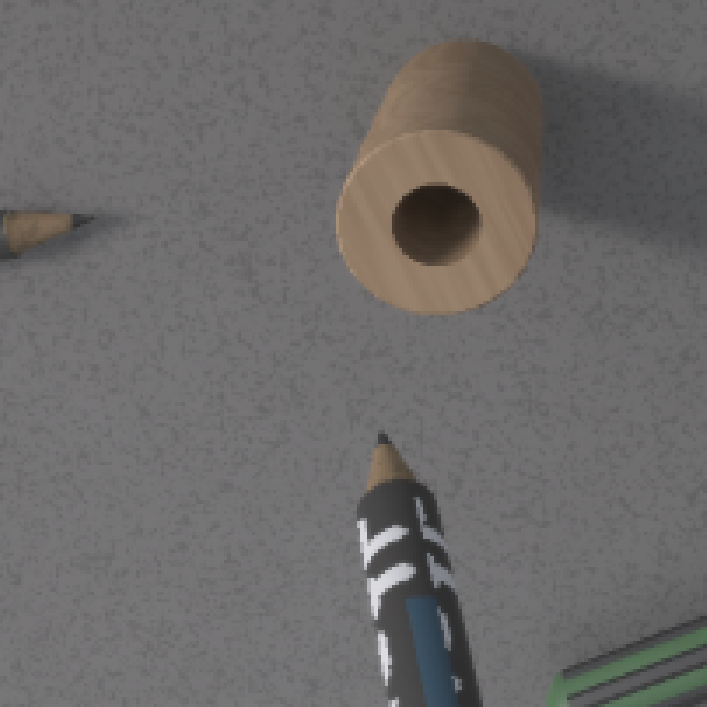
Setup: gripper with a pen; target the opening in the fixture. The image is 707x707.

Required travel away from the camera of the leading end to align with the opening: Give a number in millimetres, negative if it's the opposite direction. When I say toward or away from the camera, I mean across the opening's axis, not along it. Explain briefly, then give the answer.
Leading end at (382, 434), opening at (436, 225)
Gap along the axis ≈ 27.8 mm
Pushed straight in, it lands at (403, 343)
Its miss has a component of 123.0 px further from the camera
Scale that way ≈ 7.35 px/mm
Offset = 123.0 / 7.35 = 16.7 mm
Final answer: -16.7

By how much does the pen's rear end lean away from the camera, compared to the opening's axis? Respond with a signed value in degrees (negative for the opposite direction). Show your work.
Leading end at (382, 434)
30 mm back along its center line: (417, 615)
If it were straight, that would be at (352, 565)
The difference has a component of 43.0 px further from the camera
At about 8.69 px/mm, that's 43.0 / 8.69 = 4.9 mm
Its rear end leans asin(4.9 / 30) = 9° that way, so its leading end points nearer to the camera
Final answer: 9

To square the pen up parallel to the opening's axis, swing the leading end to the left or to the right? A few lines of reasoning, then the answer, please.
Leading end at (382, 434)
30 mm back along its center line: (417, 615)
If it were straight, that would be at (352, 565)
The difference has a component of 75.4 px to the right
At about 10.19 px/mm, that's 75.4 / 10.19 = 7.4 mm
Its rear end leans asin(7.4 / 30) = 14° that way, so its leading end points to the left
Final answer: Right
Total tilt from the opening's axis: 17 degrees
